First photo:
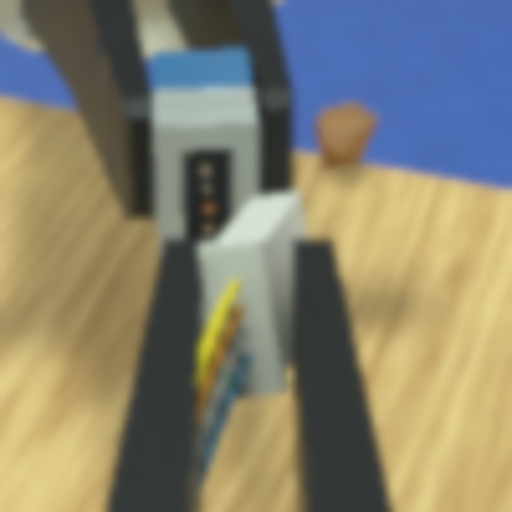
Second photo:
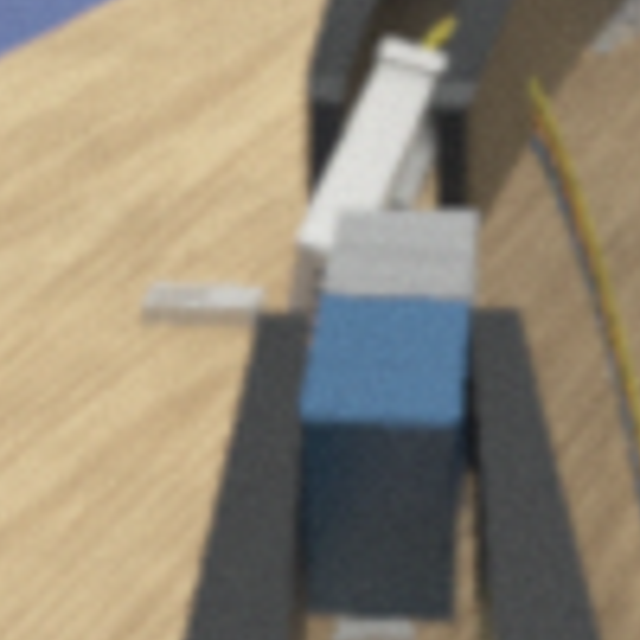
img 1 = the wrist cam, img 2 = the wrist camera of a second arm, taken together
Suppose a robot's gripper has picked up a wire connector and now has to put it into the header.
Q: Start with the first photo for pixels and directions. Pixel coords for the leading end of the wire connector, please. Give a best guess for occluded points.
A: x=286, y=252
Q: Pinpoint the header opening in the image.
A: x=208, y=205
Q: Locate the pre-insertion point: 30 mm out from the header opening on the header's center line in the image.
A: x=217, y=347
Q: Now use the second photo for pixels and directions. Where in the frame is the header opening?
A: x=407, y=307
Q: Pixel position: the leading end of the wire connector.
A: x=317, y=302
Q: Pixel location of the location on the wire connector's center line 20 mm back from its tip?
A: x=393, y=134
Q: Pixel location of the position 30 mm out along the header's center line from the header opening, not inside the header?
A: x=433, y=103
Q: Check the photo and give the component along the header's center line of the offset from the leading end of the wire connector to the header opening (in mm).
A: 4.7 mm
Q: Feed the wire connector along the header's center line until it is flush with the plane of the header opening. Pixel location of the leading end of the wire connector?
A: x=310, y=338
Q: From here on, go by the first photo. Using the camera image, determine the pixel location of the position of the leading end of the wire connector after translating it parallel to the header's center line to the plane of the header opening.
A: x=283, y=232
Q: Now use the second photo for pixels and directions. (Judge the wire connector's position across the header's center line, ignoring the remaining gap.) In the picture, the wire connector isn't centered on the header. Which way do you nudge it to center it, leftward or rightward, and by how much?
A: Rightward, 6.5 mm
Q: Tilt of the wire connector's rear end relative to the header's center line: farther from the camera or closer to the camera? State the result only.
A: Closer
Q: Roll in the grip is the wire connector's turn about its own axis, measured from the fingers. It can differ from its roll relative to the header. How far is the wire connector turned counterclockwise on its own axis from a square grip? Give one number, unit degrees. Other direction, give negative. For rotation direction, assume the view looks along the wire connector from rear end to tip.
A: 10
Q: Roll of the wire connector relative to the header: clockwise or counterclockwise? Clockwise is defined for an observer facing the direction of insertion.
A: Counterclockwise
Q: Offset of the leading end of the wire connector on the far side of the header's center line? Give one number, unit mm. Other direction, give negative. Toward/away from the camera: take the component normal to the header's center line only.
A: 4.1
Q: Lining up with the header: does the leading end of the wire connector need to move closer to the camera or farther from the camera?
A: Closer
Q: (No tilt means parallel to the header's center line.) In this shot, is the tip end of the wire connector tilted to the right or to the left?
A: It's tilted to the left.
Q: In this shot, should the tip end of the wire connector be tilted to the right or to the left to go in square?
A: It should be tilted to the right.
